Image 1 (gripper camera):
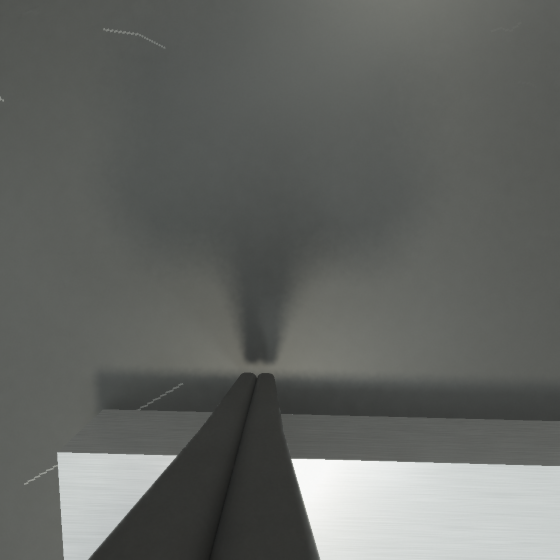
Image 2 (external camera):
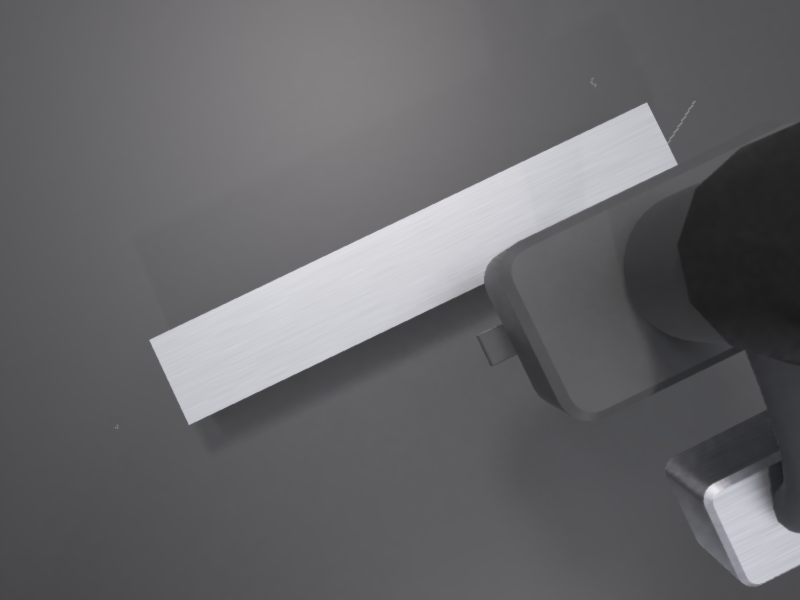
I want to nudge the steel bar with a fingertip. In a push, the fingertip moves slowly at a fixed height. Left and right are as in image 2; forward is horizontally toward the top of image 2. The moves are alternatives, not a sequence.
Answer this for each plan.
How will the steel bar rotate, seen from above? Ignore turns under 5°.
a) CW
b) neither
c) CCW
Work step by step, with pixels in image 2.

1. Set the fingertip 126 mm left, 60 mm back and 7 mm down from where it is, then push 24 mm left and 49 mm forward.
Center of mass: (418, 265)
Path: (306, 409) to (259, 310)
Looking along the push, its line passes 81 mm left of the center of mass.
Pushing on the left turns it clockwise.
Answer: a

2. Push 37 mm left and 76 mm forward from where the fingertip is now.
Center of mass: (418, 265)
Path: (562, 289) to (486, 135)
Looking along the push, its line passes 58 mm right of the center of mass.
Pushing on the right turns it counterclockwise.
Answer: c

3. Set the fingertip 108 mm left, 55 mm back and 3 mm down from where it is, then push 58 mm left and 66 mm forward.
Center of mass: (418, 265)
Path: (342, 401) to (226, 267)
Looking along the push, its line passes 72 mm left of the center of mass.
Pushing on the left turns it clockwise.
Answer: a

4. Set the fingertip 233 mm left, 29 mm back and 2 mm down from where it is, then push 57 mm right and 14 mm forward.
Center of mass: (418, 265)
Path: (89, 348) to (204, 319)
The line of the push goes through the center of mass.
That leaves almost no lever to turn it.
Answer: b

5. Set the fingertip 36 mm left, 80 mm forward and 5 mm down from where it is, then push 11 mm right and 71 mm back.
Center of mass: (418, 265)
Path: (486, 131) to (509, 272)
Looking along the push, its line passes 45 mm left of the center of mass.
Pushing on the left turns it clockwise.
Answer: a

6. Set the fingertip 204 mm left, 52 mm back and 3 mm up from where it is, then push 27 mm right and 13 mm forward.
Center of mass: (418, 265)
Path: (142, 396) to (199, 369)
The line of the push goes through the center of mass.
That leaves almost no lever to turn it.
Answer: b

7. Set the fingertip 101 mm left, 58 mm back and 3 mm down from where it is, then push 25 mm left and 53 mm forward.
Center of mass: (418, 265)
Path: (356, 407) to (305, 300)
Looking along the push, its line passes 58 mm left of the center of mass.
Pushing on the left turns it clockwise.
Answer: a

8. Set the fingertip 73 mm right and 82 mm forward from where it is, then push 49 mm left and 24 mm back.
Center of mass: (418, 265)
Path: (709, 124) to (611, 171)
The line of the push goes through the center of mass.
That leaves almost no lever to turn it.
Answer: b
